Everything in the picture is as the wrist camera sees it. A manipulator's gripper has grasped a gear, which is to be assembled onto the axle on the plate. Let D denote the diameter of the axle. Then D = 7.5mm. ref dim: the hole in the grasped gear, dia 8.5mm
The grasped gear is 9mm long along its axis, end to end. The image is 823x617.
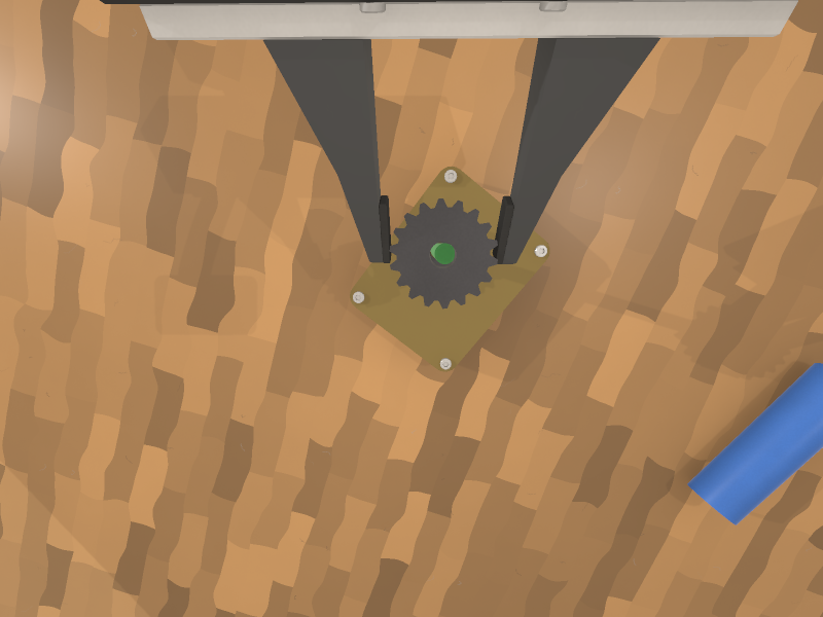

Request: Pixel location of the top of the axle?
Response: [445, 253]

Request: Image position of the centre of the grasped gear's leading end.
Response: [442, 253]

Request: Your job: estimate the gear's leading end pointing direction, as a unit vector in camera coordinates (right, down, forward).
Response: [0.07, -0.20, 0.98]

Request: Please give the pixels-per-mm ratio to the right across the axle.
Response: 2.8

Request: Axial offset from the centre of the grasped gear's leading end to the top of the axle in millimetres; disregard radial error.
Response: Can't tell exactly from nearly end-on: roughly 0 to 14 mm. A look from the side would help.

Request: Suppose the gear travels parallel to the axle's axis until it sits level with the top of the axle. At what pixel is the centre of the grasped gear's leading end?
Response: [441, 253]

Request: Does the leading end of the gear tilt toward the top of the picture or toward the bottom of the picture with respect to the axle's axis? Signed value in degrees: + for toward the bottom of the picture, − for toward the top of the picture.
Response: -1

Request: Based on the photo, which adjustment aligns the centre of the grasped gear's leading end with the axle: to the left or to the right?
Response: Right

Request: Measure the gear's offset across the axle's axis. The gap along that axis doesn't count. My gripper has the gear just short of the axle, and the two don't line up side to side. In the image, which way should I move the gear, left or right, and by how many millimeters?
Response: Right, 1.2 mm
